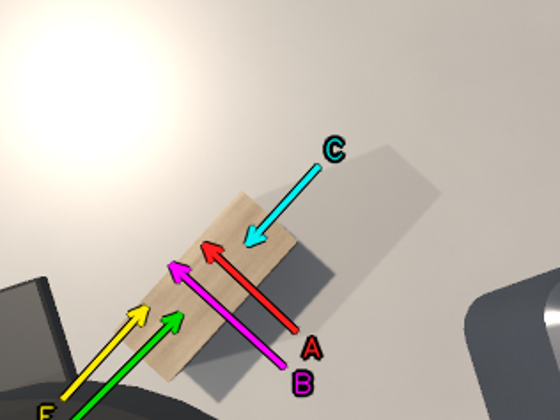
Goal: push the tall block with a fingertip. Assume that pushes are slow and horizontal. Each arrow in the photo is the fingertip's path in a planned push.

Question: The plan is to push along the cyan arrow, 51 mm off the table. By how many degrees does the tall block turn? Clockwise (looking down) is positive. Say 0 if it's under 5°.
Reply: 0
